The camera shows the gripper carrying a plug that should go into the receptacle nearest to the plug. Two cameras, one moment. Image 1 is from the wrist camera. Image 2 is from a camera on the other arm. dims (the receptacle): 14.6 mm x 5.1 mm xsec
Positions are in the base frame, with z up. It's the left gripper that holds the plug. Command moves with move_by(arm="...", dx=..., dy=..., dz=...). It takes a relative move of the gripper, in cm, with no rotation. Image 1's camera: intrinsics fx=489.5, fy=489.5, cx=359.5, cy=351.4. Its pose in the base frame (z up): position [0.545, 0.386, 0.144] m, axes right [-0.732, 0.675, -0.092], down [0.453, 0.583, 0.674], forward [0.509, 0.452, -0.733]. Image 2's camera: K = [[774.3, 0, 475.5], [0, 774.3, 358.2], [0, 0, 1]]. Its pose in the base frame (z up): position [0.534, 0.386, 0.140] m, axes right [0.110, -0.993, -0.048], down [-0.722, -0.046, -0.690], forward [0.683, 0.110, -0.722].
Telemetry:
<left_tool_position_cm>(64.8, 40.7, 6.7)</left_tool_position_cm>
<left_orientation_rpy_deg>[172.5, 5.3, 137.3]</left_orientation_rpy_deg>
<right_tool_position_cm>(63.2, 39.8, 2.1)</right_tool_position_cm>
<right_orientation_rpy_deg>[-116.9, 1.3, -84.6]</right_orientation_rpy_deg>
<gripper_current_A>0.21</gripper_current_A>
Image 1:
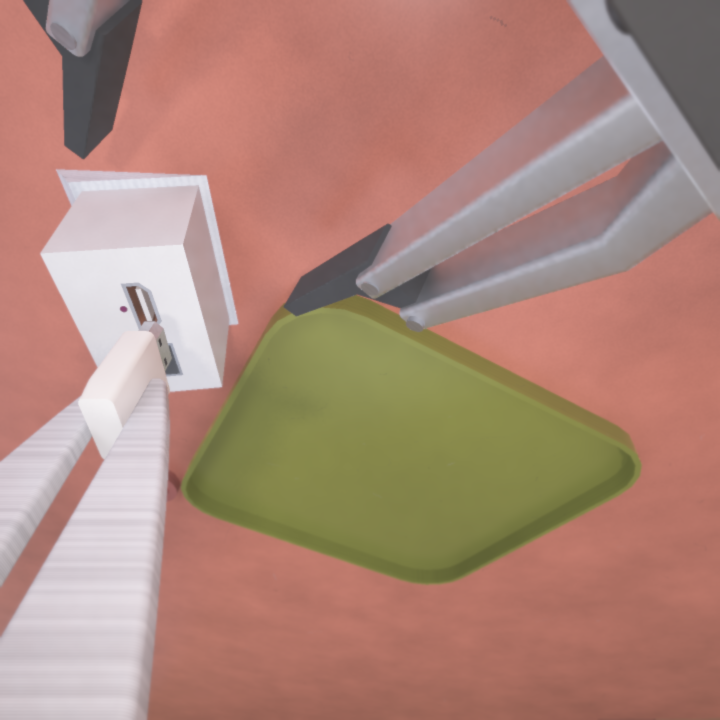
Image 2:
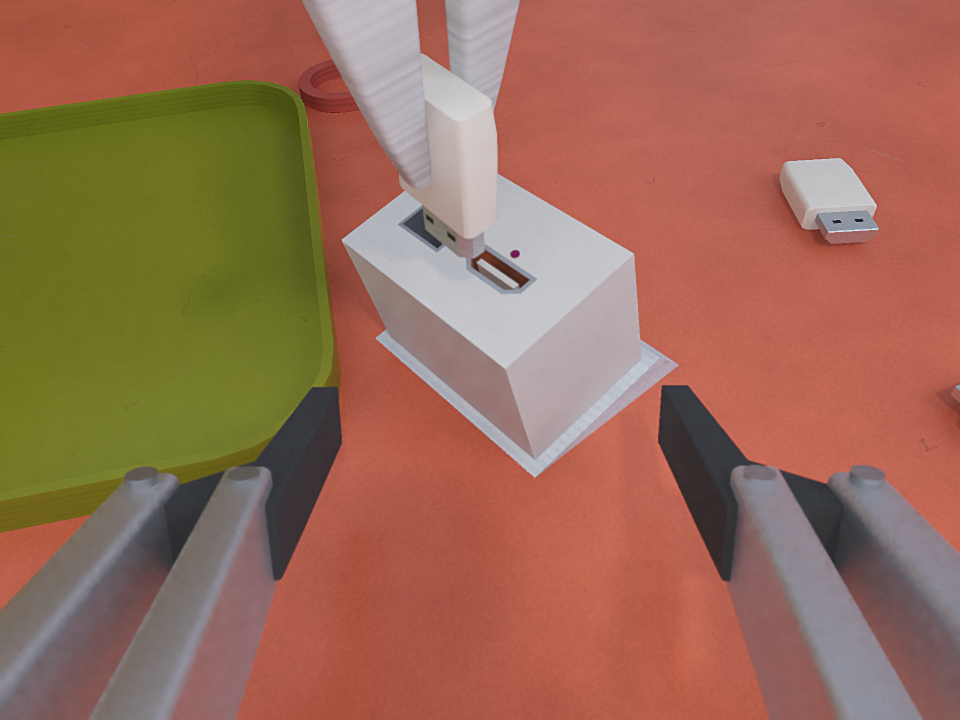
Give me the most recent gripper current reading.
0.21 A
